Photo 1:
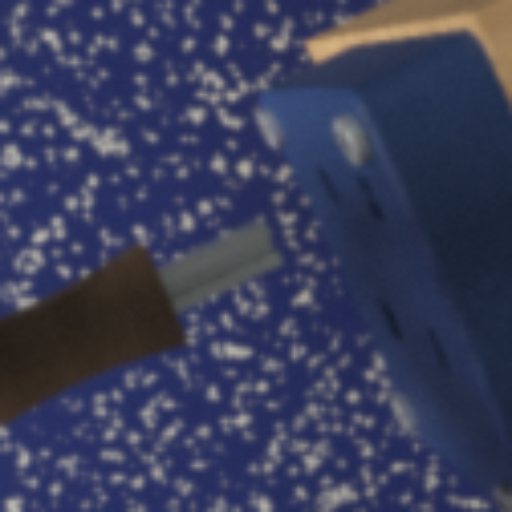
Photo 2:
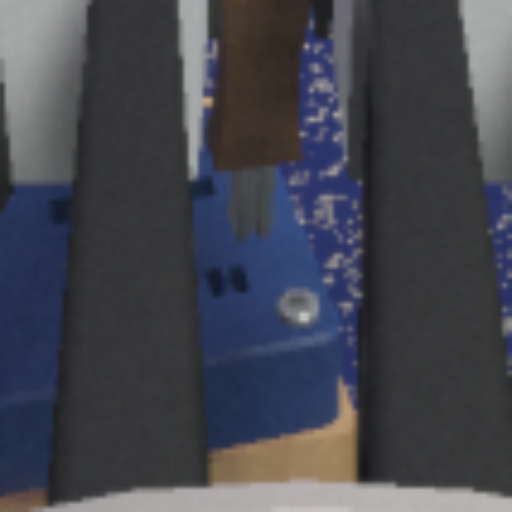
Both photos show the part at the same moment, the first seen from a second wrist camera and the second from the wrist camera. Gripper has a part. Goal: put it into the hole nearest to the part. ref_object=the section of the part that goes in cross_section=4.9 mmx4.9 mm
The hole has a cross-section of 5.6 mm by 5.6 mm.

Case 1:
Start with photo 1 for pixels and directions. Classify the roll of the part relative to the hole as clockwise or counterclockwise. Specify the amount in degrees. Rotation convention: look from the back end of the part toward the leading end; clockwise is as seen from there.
Can't tell exactly from this view: probably between 20° clockwise and 24° counterclockwise. A closer look or another angle would help.

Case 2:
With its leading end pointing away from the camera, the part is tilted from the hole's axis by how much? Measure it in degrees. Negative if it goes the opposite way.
+5

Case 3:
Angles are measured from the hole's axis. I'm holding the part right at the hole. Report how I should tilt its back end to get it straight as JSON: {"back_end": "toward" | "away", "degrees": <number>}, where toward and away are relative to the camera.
{"back_end": "away", "degrees": 5}

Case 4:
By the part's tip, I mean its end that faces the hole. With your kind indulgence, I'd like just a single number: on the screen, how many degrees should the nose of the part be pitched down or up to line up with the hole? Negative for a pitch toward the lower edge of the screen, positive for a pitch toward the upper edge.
+2°

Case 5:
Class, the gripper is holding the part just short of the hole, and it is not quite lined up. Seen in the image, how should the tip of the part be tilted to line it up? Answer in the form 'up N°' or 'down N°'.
up 2°

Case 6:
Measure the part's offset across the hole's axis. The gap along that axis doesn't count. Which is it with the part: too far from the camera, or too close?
Too close to the camera, 7 mm.

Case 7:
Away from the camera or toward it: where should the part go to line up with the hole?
Away from it

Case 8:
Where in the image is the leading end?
(269, 241)

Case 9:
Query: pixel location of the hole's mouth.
(370, 197)

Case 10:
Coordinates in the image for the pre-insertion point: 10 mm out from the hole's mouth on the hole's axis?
(297, 235)

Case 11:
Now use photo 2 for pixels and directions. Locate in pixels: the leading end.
(249, 226)

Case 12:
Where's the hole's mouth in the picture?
(227, 280)

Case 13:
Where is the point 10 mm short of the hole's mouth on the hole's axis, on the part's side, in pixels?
(225, 223)

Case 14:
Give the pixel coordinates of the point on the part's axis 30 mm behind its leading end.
(259, 44)

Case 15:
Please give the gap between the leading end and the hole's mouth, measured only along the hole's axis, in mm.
14 mm

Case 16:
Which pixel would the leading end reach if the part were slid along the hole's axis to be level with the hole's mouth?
(251, 308)

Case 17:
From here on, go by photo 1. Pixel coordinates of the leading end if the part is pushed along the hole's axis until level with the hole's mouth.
(377, 185)

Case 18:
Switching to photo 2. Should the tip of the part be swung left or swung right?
It should be swung right.
